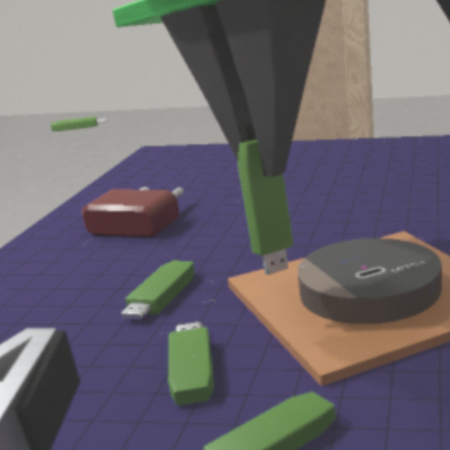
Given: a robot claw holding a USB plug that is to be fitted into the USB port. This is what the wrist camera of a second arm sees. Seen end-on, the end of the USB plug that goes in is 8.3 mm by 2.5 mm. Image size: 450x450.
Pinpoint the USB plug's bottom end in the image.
(276, 271)
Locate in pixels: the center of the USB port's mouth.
(370, 272)
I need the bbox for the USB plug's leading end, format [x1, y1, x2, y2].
[265, 267, 288, 275]
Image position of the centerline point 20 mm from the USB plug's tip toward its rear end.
(266, 208)
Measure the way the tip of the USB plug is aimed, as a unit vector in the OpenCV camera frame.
[0.13, 0.94, 0.31]
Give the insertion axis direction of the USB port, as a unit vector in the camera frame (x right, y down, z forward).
[0.07, 0.90, 0.42]
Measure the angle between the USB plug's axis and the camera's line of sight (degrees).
73
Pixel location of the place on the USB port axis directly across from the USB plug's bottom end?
(369, 247)
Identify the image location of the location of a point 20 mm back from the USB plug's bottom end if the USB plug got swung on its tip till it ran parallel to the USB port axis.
(269, 210)
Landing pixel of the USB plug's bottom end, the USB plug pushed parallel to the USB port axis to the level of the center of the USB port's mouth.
(279, 297)
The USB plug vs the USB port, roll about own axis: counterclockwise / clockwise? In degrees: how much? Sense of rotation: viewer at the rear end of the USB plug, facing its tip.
Can't tell exactly from this view: probably between 7 degrees clockwise and 21 degrees counterclockwise. I'd look again from closer, or from another side.
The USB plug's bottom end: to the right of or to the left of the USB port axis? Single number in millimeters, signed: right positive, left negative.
-29.8
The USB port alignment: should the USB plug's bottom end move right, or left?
Right
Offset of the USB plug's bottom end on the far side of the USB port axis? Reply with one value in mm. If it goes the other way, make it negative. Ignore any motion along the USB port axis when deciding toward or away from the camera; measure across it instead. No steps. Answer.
-12.7
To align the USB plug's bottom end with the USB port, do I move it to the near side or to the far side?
Far side
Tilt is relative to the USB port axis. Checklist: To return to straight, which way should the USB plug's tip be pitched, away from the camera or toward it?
The tip should be pitched 7° away from the camera.
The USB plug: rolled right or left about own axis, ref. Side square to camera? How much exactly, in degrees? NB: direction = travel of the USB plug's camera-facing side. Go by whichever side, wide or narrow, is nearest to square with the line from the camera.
Unclear from this view: somewhere between 17 degrees right and 45 degrees right. I'd look again from closer, or from another side.
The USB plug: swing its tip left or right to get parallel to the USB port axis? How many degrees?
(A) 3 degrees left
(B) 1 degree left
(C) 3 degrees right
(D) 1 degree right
A
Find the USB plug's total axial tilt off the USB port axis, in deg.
8
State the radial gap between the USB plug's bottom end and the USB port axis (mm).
32.4
